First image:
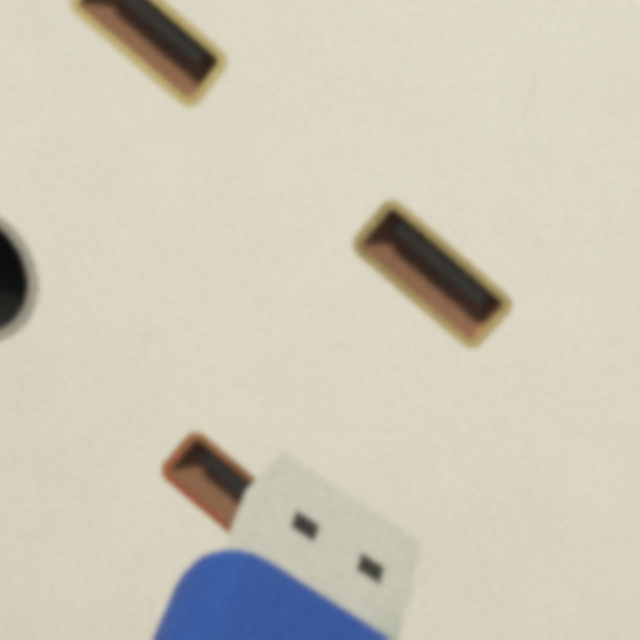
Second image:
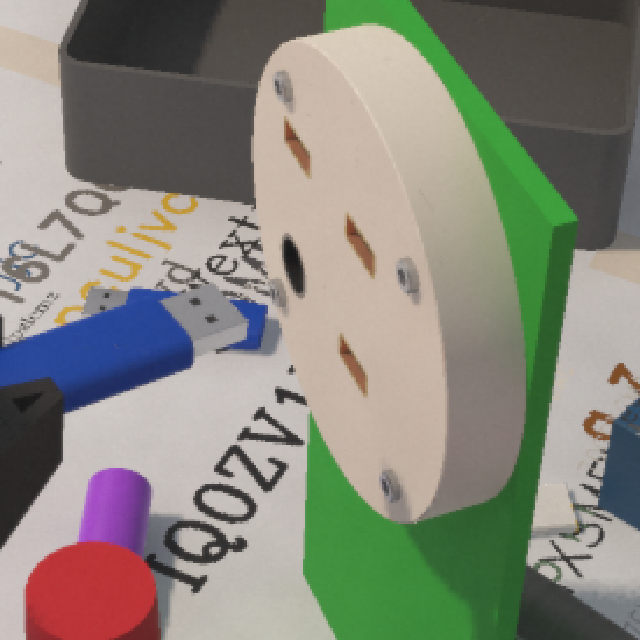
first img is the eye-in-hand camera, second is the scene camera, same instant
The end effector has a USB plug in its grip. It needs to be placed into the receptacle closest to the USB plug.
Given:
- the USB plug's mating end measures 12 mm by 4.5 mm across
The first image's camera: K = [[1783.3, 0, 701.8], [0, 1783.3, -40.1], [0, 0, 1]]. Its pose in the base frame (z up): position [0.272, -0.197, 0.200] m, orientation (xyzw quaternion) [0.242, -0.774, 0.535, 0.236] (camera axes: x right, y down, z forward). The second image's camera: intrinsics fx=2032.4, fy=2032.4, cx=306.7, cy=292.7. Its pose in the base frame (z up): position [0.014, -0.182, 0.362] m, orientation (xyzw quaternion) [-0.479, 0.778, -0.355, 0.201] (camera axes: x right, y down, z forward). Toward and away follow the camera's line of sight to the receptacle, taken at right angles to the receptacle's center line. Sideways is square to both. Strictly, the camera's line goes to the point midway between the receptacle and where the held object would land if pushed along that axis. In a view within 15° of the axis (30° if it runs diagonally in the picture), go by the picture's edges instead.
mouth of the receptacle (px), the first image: (432, 274)
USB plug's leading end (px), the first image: (335, 516)
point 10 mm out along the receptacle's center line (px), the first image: (388, 327)
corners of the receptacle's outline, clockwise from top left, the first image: (392, 206), (505, 303), (471, 341), (359, 245)
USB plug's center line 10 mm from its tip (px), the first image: (304, 612)
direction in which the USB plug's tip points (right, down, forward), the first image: [0.00, -0.32, 0.95]
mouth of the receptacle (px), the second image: (360, 245)
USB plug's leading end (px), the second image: (229, 310)
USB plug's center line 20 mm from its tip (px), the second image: (132, 344)
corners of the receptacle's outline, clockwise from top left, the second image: (347, 215), (374, 256), (373, 276), (346, 235)
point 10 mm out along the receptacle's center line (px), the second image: (309, 257)
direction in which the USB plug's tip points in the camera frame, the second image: [0.83, -0.30, 0.47]
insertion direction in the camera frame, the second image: [0.93, -0.23, 0.30]
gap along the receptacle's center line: 27.5 mm
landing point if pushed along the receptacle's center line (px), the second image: (371, 275)
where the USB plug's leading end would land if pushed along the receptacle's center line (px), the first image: (462, 337)
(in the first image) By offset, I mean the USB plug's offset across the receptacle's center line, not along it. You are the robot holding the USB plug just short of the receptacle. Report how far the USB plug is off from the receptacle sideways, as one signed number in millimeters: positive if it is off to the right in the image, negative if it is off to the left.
+5.2 mm
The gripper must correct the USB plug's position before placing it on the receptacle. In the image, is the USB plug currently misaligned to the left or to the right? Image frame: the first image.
To the right
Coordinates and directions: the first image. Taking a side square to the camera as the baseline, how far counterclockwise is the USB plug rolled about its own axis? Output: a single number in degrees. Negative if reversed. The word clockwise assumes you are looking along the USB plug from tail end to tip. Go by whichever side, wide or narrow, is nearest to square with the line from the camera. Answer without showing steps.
-21
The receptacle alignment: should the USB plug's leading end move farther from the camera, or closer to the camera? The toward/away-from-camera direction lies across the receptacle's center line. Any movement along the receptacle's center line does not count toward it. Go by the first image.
closer
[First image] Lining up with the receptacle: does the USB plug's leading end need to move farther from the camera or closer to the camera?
closer
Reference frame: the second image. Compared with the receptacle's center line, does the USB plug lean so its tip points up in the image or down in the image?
up
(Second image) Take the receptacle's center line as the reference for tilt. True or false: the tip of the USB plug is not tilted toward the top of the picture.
False
